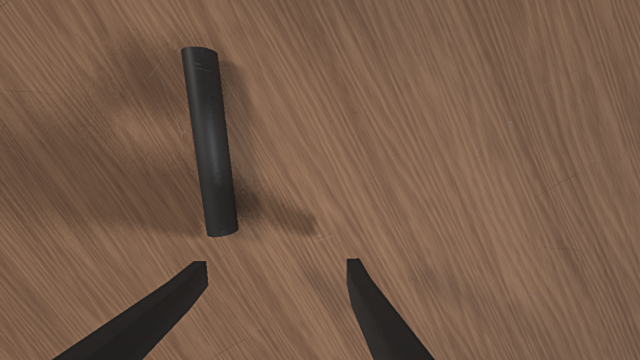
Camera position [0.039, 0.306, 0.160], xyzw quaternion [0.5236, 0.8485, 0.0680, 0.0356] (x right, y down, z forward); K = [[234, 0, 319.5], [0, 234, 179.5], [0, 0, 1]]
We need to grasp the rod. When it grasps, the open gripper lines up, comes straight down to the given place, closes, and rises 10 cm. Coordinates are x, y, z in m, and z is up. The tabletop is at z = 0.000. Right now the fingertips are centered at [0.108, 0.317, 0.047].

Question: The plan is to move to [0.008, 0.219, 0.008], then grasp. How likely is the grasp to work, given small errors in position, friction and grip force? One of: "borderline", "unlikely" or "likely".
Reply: unlikely

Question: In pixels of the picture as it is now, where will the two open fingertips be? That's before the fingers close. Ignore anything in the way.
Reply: [149, 29] and [270, 28]

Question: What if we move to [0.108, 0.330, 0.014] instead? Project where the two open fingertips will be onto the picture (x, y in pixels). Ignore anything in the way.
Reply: [249, 253] and [357, 252]

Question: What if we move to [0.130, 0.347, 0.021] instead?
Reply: [256, 299] and [366, 297]

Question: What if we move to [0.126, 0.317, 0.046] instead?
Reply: [195, 300] and [330, 297]

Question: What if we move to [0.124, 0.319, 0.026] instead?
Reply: [216, 278] and [332, 276]
